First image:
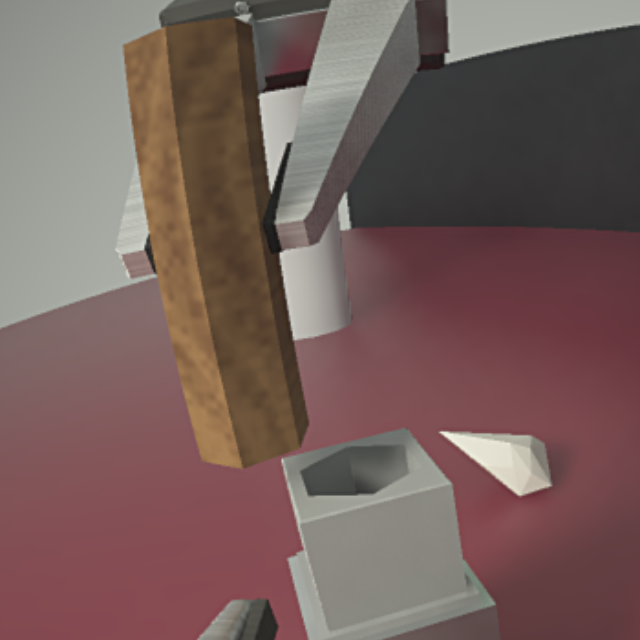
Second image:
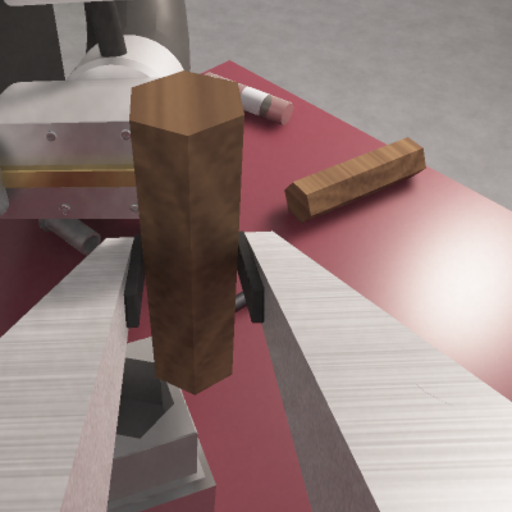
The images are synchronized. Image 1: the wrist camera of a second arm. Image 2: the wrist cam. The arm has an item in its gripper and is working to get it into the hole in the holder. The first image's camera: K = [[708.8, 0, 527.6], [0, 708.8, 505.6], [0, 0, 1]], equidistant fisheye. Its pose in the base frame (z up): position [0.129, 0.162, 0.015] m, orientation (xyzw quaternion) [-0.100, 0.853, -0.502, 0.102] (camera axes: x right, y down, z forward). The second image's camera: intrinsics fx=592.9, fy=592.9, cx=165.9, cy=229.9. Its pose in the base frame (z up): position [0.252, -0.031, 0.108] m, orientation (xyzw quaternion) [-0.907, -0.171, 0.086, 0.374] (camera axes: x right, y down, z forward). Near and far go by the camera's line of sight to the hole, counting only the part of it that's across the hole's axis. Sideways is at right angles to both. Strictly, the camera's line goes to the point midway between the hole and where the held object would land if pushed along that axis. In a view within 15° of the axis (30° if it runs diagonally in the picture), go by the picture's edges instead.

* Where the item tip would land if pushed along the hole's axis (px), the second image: (192, 378)
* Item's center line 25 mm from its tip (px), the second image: (191, 298)
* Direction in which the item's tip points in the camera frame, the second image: [0.05, 0.74, 0.67]
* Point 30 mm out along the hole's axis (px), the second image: (117, 333)
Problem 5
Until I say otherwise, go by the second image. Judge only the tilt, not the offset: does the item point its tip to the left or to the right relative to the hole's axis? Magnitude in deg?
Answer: Right, 1 degree
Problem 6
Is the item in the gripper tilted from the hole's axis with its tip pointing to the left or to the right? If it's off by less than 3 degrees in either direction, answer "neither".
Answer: neither
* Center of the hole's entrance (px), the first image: (358, 468)
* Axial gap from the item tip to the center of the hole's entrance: 0.011 m
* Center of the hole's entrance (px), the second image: (126, 394)
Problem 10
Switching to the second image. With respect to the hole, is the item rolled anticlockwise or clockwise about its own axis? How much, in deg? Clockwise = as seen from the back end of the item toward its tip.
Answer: Clockwise, 17 degrees
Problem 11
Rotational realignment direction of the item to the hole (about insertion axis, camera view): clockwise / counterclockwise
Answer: counterclockwise
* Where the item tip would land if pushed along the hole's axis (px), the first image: (268, 490)
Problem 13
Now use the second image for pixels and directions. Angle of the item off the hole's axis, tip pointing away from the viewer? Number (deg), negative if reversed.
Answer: -3
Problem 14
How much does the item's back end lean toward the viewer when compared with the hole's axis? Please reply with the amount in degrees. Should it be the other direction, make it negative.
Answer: -3
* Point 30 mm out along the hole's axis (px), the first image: (334, 332)
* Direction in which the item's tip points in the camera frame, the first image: [0.05, 0.86, 0.51]
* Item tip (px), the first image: (256, 441)
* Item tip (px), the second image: (192, 357)
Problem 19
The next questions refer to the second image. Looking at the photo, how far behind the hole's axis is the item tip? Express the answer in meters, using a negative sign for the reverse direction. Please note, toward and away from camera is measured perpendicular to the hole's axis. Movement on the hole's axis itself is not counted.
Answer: 0.004
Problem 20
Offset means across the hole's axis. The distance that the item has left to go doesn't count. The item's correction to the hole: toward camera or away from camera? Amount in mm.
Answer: Toward camera, 4 mm.
